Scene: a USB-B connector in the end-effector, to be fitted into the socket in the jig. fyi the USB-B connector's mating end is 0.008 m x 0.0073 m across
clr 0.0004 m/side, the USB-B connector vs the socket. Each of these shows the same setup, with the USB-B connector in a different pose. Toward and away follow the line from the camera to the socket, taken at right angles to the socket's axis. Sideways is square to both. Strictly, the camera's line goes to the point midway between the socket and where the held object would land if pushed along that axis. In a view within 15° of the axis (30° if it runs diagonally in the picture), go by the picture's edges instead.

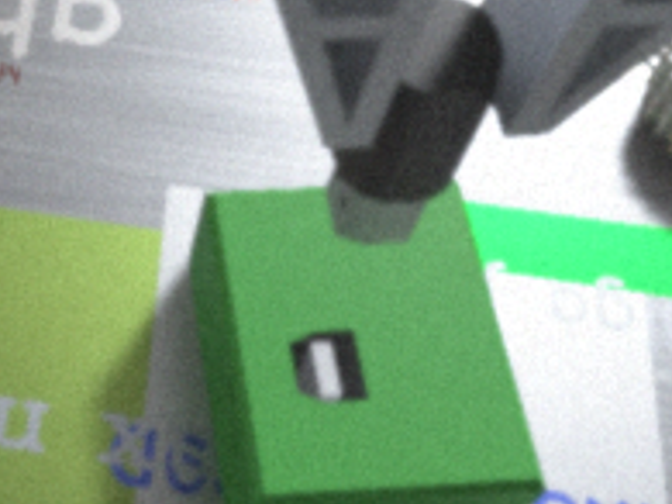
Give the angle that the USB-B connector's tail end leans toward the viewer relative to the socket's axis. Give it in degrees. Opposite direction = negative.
0.0
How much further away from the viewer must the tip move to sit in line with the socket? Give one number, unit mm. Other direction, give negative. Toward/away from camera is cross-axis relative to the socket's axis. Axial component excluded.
-6.3

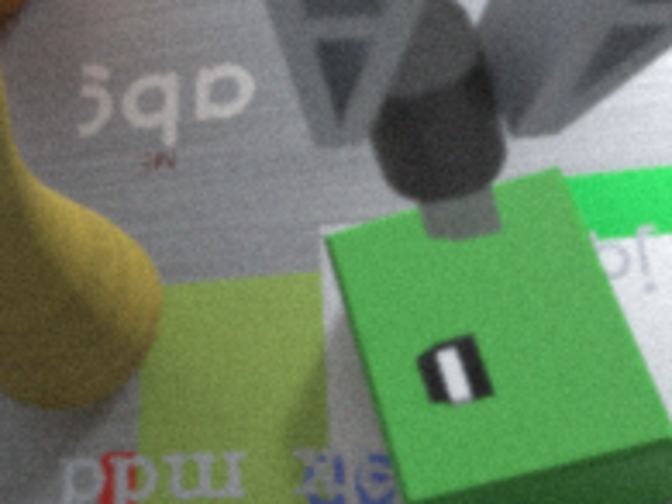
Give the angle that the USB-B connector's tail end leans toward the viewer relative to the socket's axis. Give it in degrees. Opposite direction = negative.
0.0
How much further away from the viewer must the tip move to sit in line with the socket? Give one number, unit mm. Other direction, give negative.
-0.5

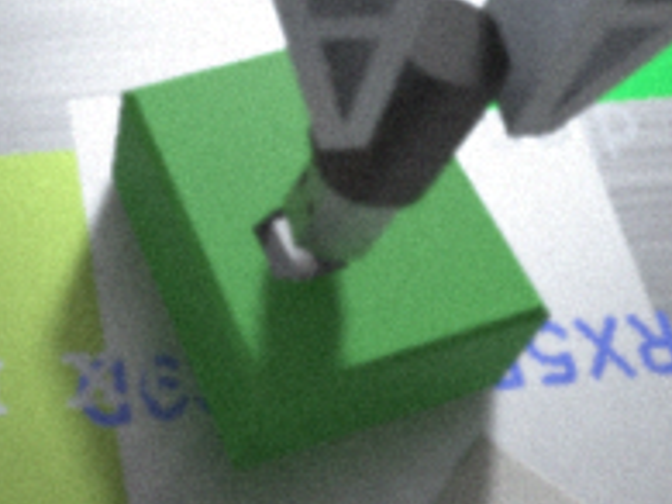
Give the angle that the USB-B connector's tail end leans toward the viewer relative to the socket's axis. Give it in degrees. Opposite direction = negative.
-10.0

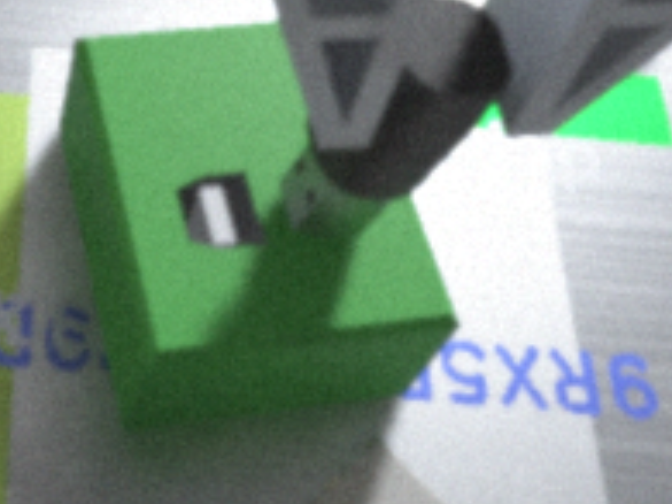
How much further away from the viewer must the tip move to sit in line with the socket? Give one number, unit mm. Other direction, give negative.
-5.3

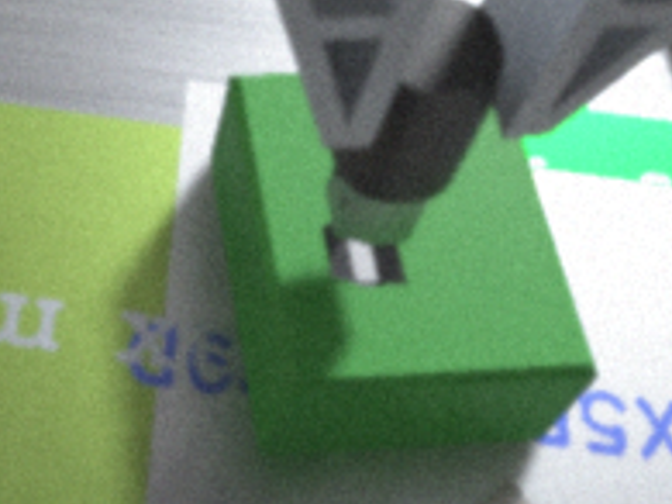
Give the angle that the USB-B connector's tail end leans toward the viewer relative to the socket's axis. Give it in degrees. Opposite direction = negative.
0.0
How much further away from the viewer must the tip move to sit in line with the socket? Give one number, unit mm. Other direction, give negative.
-0.2

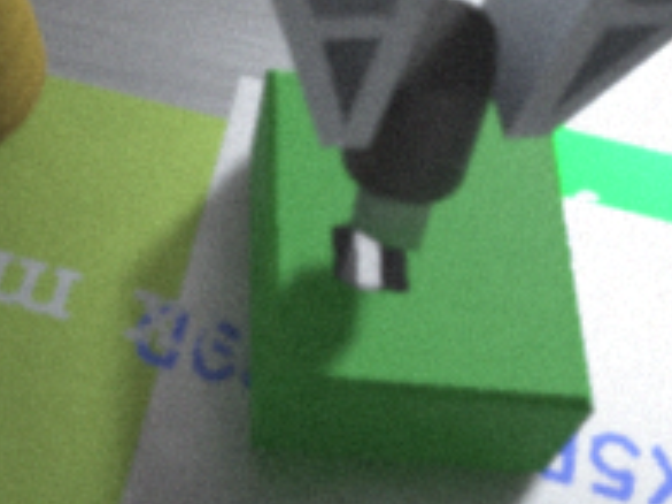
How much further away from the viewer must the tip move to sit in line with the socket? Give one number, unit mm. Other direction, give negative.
-1.7

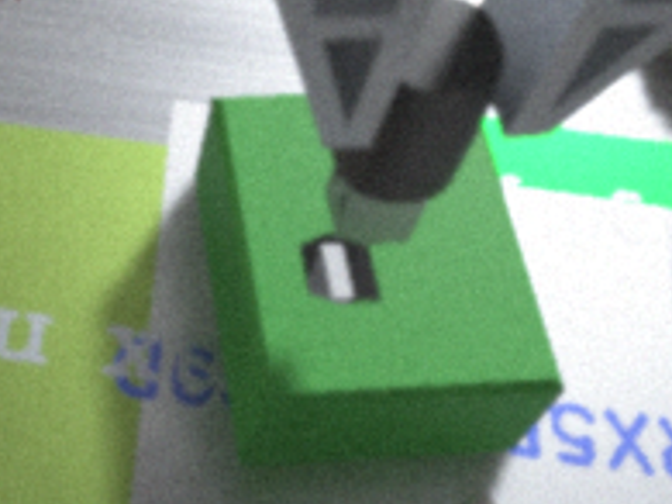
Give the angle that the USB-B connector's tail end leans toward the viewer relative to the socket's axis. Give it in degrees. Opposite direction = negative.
0.0
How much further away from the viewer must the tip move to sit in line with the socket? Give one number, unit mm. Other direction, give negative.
0.0
